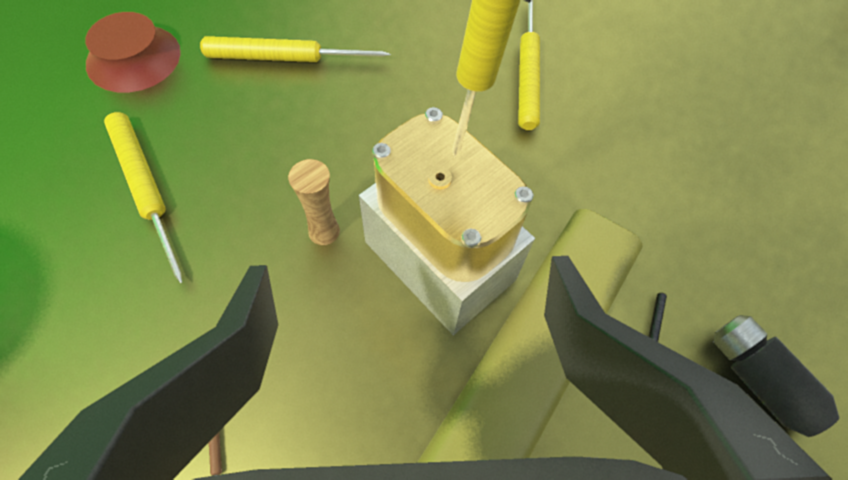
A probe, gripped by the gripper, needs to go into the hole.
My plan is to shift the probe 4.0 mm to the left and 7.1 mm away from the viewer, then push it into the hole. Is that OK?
Not yet. That move goes the wrong way. Tilt the probe's rear end 4° to the left, pivoting on its lower end. Shift the probe 4.0 mm to the left and 7.1 mm toward the viewer. Then push it straight in.
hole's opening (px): (440, 176)
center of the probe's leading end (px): (454, 157)
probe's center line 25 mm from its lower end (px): (467, 110)
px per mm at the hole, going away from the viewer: 2.5
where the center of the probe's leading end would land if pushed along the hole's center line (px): (454, 160)
